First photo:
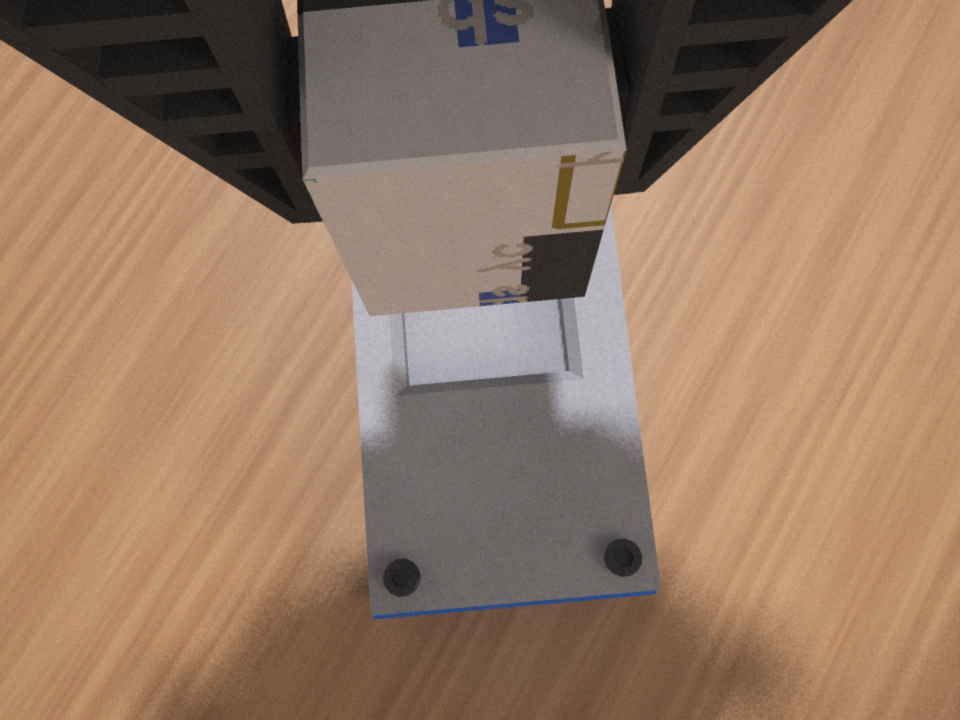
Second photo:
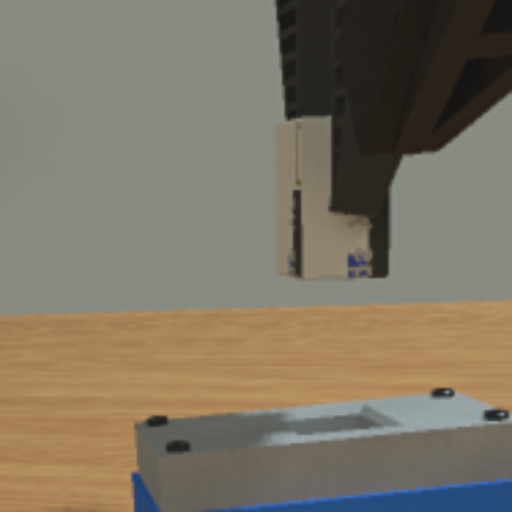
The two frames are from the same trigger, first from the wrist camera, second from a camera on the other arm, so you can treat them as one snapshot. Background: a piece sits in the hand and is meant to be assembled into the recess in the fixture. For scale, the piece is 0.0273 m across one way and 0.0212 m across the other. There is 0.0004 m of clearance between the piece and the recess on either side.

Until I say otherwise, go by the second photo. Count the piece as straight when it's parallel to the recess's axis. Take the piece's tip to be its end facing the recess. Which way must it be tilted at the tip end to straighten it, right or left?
right
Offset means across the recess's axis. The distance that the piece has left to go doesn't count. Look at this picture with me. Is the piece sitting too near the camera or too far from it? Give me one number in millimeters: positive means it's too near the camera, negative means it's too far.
-1.0 mm
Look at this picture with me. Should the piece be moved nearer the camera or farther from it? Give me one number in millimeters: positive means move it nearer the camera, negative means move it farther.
+1.0 mm
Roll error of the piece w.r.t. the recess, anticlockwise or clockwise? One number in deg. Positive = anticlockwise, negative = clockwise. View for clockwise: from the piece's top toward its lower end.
0
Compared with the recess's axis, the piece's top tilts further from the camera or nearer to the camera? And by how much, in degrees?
1 degree further
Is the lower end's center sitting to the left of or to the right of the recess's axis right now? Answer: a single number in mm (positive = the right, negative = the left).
0.9
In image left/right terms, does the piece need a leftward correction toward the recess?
Yes
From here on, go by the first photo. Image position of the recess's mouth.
(482, 313)
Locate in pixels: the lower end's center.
(470, 231)
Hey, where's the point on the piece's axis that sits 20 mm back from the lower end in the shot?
(463, 154)
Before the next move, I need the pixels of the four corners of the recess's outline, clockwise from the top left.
(397, 260), (556, 246), (570, 368), (405, 383)
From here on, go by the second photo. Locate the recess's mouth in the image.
(333, 419)
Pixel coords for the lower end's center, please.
(330, 275)
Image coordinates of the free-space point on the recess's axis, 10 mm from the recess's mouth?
(331, 379)
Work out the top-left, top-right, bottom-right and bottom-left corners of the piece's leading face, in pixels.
(278, 274), (353, 271), (385, 277), (304, 280)
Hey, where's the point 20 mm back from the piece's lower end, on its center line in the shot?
(330, 193)
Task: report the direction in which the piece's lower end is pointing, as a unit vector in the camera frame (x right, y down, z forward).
[0.03, 0.99, 0.17]
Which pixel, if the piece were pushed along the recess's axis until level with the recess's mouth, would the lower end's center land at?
(337, 418)
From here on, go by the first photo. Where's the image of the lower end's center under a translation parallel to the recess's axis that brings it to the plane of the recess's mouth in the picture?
(477, 307)
